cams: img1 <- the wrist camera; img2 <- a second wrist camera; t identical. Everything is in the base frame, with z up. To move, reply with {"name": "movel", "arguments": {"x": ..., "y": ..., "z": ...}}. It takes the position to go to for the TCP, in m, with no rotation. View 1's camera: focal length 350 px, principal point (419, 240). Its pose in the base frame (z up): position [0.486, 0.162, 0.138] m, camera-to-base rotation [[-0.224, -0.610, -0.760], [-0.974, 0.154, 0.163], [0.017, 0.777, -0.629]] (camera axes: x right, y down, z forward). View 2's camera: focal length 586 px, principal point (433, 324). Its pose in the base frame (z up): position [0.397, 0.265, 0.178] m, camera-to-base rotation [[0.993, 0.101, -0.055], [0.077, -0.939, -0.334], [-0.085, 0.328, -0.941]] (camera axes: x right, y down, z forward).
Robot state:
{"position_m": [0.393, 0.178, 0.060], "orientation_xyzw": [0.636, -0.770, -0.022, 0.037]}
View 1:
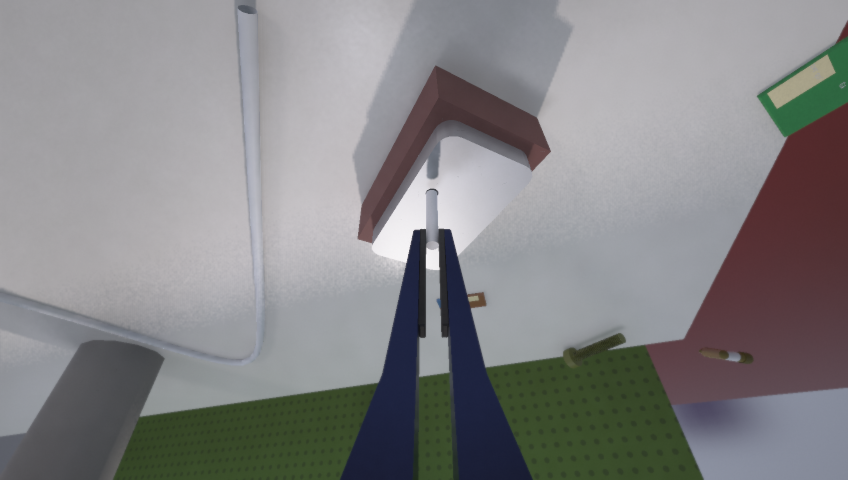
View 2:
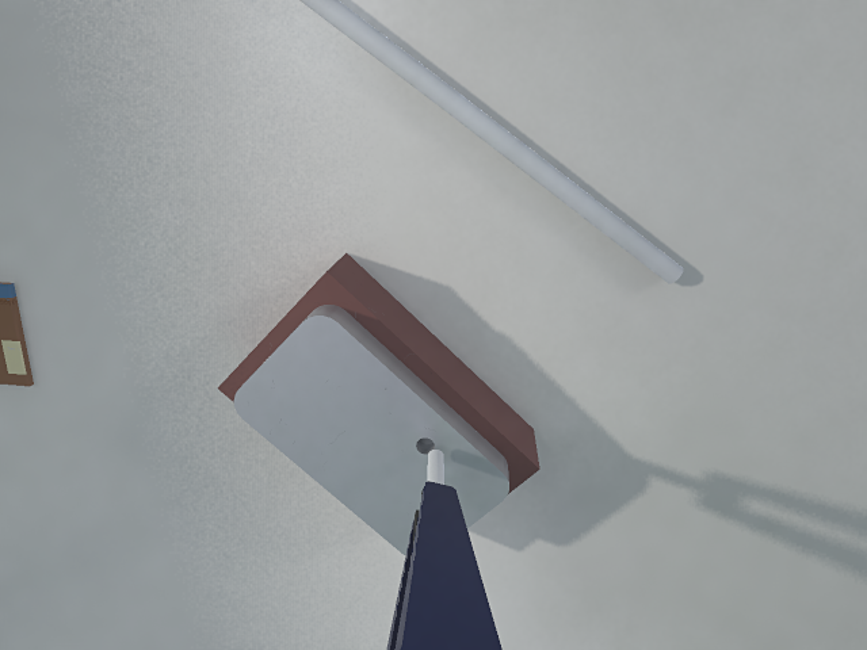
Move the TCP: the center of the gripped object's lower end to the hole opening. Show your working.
Now at [0.393, 0.178, 0.060]
Move by [-0.003, 0.000, -0.004]
x: 0.393 - 0.003 = 0.390
y: 0.178 + 0.000 = 0.178
z: 0.060 - 0.004 = 0.056
=> {"name": "movel", "arguments": {"x": 0.390, "y": 0.178, "z": 0.056}}

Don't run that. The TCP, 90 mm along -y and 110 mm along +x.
{"name": "movel", "arguments": {"x": 0.503, "y": 0.088, "z": 0.060}}

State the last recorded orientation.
[0.636, -0.770, -0.022, 0.037]
